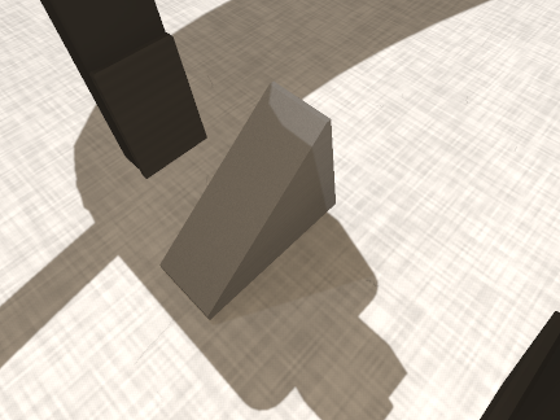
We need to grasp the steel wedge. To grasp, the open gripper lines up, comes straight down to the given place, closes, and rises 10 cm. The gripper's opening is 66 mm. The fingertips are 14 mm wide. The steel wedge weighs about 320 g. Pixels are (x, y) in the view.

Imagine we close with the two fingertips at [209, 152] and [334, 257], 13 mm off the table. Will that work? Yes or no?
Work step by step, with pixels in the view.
Way in: clear.
The fingers overlap it by 25 mm from their tips.
Width at the pads: 26 mm
Once gripped, the pads press on it head-on.
Weight: about 320 g
Center of mass: [265, 194], 0 mm horizontally from the middle of where it's gripped
The pads can hold that.
Answer: Yes
